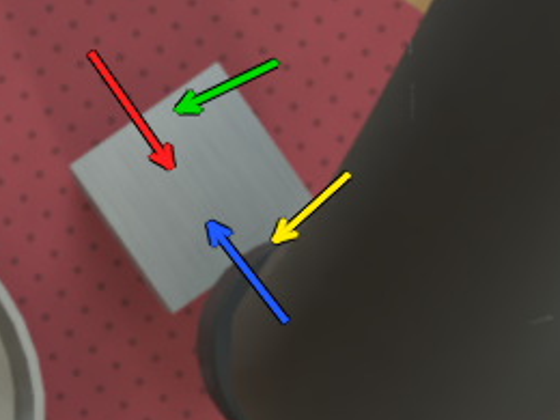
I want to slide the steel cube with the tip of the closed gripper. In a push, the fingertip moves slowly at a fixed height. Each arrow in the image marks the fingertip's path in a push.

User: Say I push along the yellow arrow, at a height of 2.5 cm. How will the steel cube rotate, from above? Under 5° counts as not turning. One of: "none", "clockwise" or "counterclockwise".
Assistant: clockwise
